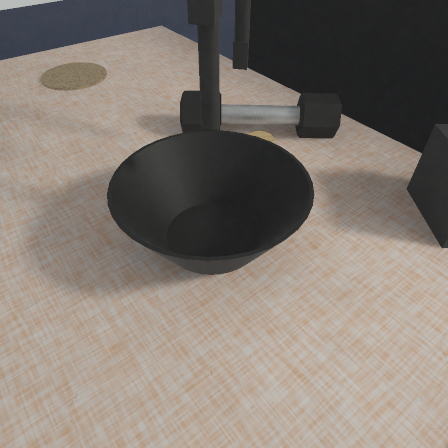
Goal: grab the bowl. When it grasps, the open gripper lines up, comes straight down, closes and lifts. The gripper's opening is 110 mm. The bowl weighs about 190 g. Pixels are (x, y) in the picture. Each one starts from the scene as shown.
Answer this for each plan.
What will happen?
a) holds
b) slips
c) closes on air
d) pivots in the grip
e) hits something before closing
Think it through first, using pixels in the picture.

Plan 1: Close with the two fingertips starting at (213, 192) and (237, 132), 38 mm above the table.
Way in: clear.
The fingers overlap it by 26 mm from their tips.
Width at the pads: 20 mm
Once gripped, the pads press on it about 15° from head-on.
Weight: about 190 g
Center of mass: (211, 214), 75 mm horizontally from the middle of where it's gripped
That's more twist than the pads can resist.
Answer: d

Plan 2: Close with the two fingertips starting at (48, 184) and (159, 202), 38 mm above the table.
Way in: clear.
The fingers overlap it by 25 mm from their tips.
Width at the pads: 19 mm
Once gripped, the pads press on it about 20° from head-on.
Weight: about 190 g
Center of mass: (211, 214), 76 mm horizontally from the middle of where it's gripped
That's more twist than the pads can resist.
Answer: d
